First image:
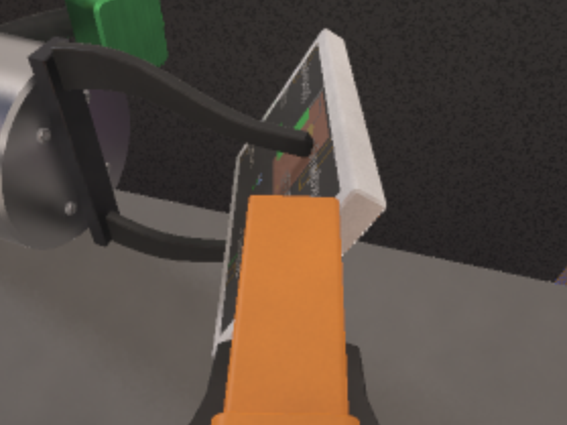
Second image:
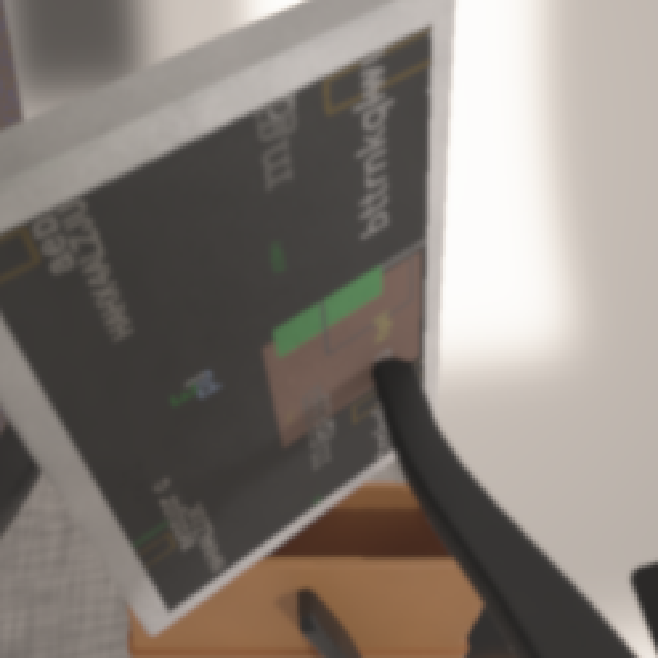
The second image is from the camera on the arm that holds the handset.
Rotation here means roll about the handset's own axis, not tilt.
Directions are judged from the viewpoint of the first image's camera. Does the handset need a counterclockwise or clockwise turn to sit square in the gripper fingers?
Counterclockwise
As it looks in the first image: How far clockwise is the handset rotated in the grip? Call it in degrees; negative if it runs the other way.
31
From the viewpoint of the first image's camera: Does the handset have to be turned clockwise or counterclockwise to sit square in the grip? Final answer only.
Counterclockwise
